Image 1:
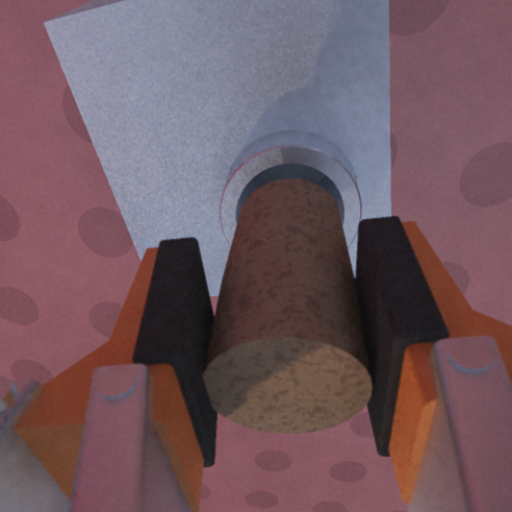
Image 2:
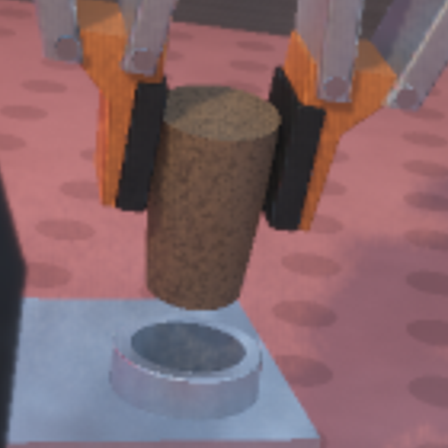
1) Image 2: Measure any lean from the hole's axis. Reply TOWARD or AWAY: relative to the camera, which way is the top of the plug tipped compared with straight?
TOWARD
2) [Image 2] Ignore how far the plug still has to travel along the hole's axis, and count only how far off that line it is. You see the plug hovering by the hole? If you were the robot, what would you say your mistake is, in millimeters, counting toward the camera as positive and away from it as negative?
-4.9 mm
